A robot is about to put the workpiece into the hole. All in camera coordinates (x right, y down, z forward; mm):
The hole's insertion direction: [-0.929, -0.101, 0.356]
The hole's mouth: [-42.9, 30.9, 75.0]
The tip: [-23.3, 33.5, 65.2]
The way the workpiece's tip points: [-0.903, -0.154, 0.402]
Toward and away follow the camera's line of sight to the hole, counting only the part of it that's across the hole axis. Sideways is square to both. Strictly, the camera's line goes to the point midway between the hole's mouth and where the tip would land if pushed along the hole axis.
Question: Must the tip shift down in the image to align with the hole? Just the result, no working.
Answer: No
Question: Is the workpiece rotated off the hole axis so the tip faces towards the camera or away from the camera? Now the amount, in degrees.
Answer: Away, 1°
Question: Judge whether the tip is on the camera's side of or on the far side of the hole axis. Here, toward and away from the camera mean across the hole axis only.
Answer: Camera's side
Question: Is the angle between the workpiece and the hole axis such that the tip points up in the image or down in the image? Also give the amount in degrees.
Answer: Up, 4°
